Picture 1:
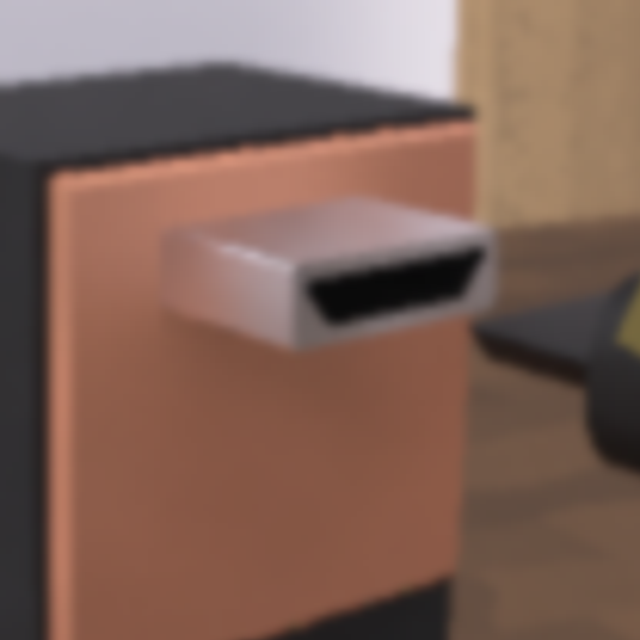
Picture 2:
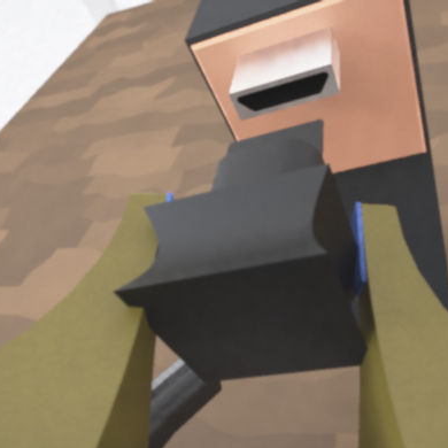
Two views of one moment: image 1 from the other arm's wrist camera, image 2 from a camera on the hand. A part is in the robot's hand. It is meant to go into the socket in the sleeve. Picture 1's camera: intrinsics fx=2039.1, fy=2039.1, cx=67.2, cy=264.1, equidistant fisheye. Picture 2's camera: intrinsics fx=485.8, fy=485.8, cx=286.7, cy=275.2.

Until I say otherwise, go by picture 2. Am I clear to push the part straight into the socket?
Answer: Yes. It's lined up and straight, so push it straight in.
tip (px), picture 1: x=549, y=323
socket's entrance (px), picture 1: x=398, y=287
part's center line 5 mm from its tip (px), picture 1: x=600, y=338
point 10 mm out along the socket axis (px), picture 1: x=489, y=313
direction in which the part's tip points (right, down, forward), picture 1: [-0.58, -0.19, 0.79]
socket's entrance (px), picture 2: x=283, y=93
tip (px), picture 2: x=277, y=137
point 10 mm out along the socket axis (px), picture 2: x=280, y=120
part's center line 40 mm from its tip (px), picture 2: x=256, y=308
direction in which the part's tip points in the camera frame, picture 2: [0.06, -0.78, 0.63]
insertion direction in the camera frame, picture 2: [0.06, -0.78, 0.63]
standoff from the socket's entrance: 16.2 mm
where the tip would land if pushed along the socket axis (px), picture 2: x=283, y=91
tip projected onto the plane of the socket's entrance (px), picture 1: x=399, y=281
